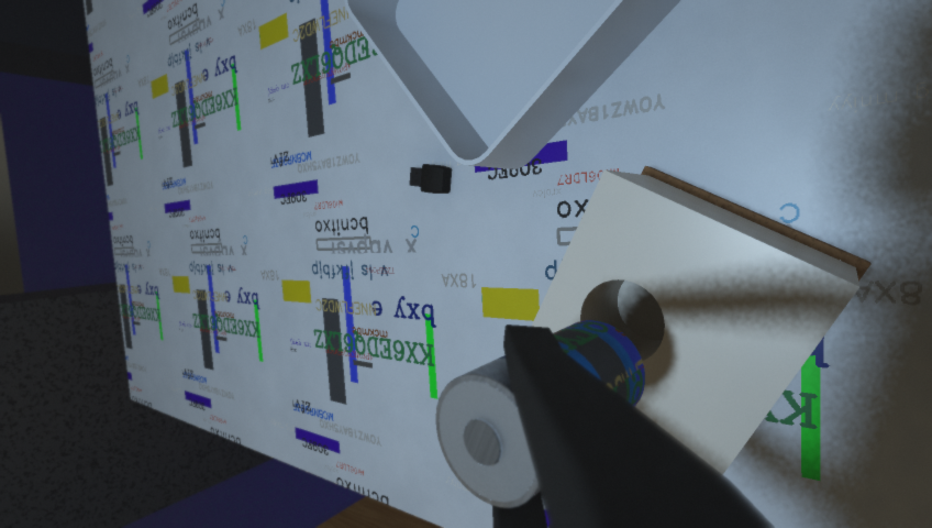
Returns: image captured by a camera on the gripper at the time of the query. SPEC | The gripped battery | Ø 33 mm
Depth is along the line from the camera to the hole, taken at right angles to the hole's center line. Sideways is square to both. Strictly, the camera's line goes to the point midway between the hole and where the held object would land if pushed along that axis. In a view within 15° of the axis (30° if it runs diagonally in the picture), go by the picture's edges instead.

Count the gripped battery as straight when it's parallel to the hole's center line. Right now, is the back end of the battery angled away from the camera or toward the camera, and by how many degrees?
Away from the camera, 4 degrees
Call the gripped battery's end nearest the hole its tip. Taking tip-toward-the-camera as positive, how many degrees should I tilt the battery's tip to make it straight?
-4 degrees
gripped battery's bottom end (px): (596, 368)
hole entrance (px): (620, 322)
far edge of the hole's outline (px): (588, 342)
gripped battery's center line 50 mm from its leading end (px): (510, 424)
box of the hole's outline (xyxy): [580, 280, 664, 364]
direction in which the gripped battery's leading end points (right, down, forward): [0.64, -0.13, 0.76]
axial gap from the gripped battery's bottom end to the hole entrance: 33.7 mm
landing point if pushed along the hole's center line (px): (630, 345)
